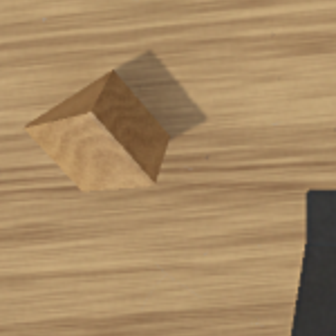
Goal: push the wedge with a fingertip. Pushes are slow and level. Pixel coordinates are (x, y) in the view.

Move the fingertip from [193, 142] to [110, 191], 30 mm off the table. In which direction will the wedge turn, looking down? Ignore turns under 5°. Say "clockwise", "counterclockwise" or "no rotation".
clockwise

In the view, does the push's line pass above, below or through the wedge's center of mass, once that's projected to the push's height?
Below it

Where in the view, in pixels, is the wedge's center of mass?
[103, 138]

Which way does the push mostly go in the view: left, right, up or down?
left
